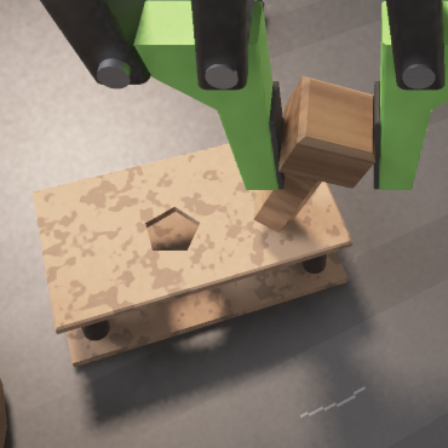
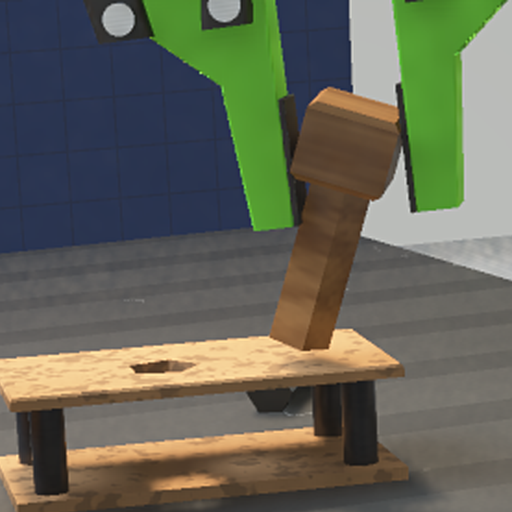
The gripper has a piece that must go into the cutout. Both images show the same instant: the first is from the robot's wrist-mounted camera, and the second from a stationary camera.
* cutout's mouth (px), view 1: (172, 230)
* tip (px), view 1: (273, 210)
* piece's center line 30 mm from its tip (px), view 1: (328, 132)
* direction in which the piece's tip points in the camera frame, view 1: [-0.39, 0.51, 0.77]
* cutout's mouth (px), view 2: (162, 366)
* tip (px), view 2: (297, 340)
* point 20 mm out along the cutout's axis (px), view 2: (154, 229)
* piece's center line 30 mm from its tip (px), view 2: (351, 142)
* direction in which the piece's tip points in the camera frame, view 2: [-0.23, 0.91, 0.35]
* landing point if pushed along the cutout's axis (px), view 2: (298, 359)
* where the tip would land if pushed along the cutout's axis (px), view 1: (273, 218)

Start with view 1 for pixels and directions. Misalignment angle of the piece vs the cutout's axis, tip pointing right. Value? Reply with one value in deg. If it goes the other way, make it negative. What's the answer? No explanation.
-17

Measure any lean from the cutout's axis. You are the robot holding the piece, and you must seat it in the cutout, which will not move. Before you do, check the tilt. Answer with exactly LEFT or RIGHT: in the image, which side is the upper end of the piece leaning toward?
RIGHT

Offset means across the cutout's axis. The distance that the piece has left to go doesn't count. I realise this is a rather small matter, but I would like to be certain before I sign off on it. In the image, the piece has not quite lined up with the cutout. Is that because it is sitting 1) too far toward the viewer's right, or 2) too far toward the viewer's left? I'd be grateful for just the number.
1

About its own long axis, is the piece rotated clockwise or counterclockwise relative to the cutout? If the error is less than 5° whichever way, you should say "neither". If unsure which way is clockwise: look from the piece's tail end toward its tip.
clockwise

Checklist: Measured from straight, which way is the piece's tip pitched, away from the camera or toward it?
The tip is pitched 8° away from the camera.

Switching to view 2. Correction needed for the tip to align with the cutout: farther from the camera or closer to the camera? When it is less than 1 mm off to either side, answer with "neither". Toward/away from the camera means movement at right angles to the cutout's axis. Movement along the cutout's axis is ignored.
neither
